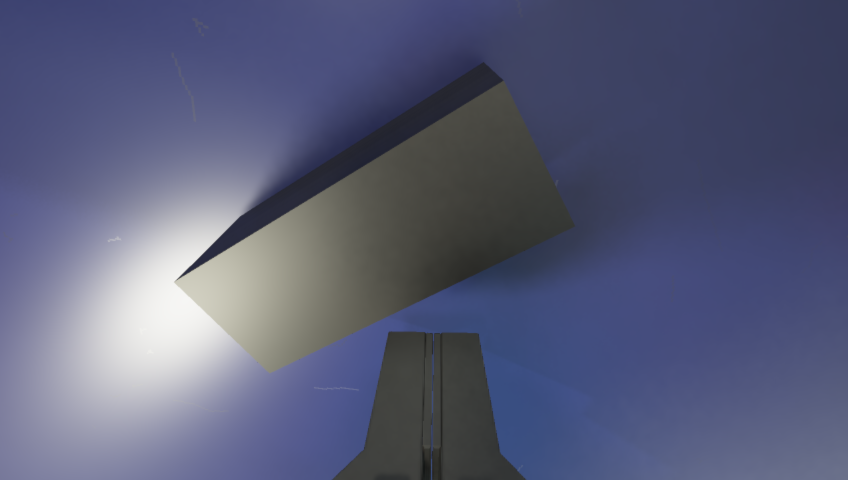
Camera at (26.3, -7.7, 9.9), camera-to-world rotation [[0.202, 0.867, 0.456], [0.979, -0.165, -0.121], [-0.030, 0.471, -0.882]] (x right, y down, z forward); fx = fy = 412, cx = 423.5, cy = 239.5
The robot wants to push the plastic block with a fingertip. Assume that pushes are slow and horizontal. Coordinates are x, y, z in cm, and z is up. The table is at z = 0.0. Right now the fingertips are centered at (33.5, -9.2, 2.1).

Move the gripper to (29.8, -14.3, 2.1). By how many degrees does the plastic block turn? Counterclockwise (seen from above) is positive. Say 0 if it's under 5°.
-39
